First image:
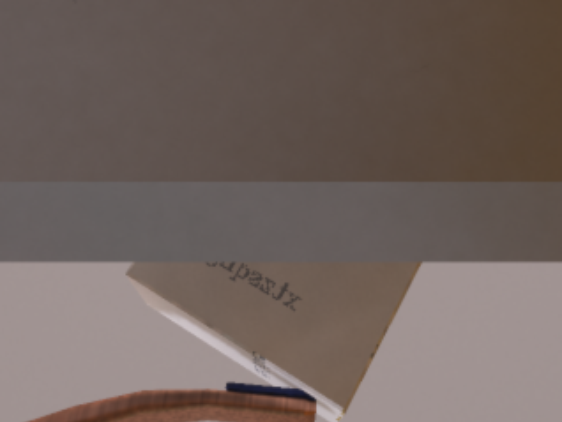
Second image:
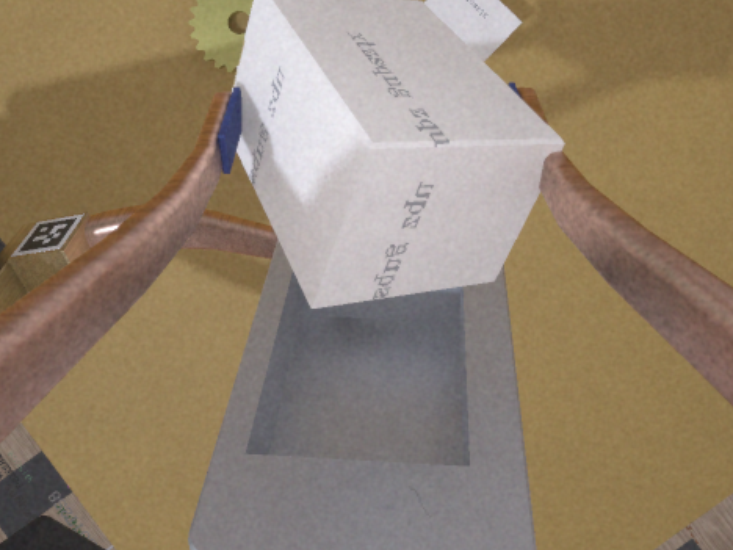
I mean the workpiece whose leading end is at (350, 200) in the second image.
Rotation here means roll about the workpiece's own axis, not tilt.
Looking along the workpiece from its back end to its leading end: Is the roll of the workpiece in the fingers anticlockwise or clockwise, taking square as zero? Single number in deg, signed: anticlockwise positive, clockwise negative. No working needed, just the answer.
26
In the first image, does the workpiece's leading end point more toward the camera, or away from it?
toward
